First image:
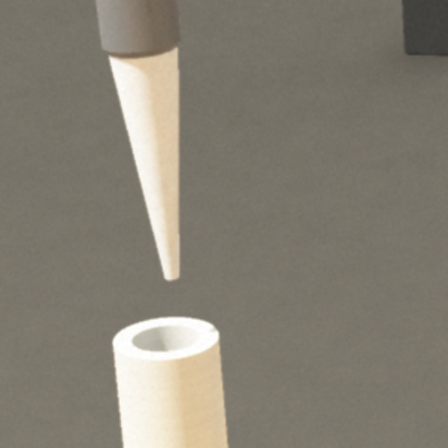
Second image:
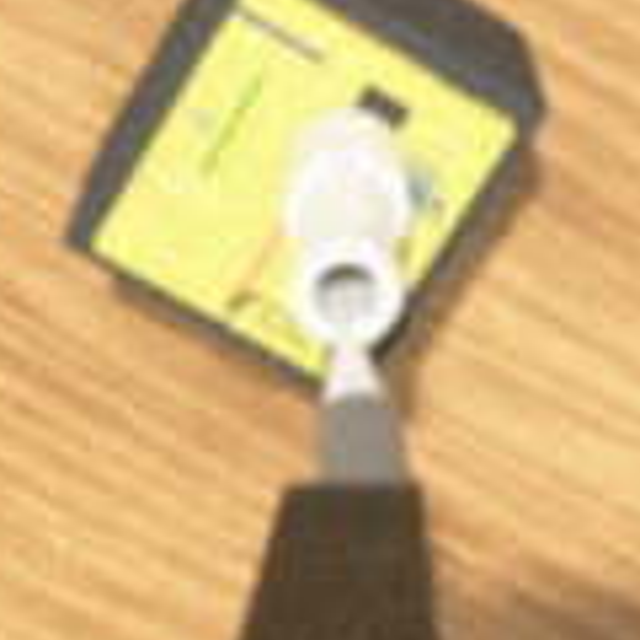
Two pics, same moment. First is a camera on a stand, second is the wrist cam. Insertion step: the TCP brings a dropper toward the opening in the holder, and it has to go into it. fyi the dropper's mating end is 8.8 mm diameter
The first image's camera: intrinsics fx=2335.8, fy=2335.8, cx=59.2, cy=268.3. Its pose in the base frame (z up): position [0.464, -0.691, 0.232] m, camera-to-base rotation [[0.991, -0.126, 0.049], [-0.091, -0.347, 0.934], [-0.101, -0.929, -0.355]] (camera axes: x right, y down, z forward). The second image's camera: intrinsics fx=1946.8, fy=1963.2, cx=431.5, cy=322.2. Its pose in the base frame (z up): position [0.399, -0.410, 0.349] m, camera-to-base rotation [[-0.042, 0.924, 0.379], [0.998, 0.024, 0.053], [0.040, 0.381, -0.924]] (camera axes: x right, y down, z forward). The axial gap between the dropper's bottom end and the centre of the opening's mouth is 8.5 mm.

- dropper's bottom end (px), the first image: x=172, y=277
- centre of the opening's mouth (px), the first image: x=165, y=338
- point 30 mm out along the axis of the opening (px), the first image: x=145, y=122
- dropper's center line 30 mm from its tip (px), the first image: x=144, y=55
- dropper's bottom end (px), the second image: x=345, y=330
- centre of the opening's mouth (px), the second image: x=346, y=293
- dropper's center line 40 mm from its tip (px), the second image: x=362, y=464
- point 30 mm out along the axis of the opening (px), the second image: x=346, y=389
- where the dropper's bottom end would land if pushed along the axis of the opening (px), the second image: x=346, y=304
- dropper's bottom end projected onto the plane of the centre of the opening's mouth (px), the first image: x=177, y=336
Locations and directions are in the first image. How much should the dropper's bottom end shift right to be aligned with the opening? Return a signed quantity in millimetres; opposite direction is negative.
-1.6
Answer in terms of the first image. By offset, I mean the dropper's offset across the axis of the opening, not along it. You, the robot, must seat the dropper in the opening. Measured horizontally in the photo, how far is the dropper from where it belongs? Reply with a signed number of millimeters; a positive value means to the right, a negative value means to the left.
+1.6 mm
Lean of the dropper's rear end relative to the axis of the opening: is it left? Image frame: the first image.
yes
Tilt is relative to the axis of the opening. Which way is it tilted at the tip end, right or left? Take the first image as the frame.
right
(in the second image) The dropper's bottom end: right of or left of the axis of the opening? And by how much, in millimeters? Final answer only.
0.0 mm
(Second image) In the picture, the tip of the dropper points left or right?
left
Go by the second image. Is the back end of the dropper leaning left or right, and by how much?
Right, 3°
